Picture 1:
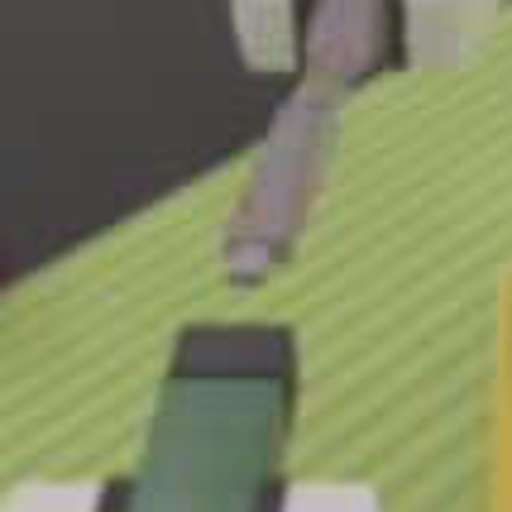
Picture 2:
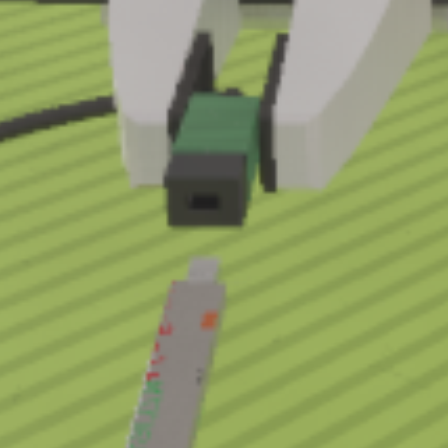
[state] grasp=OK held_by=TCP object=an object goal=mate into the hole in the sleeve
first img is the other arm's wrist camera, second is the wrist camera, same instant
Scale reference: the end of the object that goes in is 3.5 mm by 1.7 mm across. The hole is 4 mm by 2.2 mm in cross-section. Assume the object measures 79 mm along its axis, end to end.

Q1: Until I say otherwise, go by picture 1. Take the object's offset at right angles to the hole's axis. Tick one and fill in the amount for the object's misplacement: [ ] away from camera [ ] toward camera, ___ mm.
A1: Away from camera, 2.3 mm
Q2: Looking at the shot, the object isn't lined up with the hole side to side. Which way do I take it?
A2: Right
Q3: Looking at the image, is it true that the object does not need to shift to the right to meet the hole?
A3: No
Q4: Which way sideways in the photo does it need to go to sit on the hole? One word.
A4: right
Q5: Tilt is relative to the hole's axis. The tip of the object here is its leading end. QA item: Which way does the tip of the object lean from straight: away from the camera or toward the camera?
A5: The tip leans 9° toward the camera.
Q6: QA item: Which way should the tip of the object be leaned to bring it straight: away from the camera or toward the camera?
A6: The tip should be leaned 9° away from the camera.
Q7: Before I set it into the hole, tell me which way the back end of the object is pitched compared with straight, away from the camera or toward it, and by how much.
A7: Away from the camera by 9°
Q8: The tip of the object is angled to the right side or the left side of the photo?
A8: It is angled to the left side.
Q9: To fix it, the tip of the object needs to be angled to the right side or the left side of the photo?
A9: It needs to be angled to the right side.
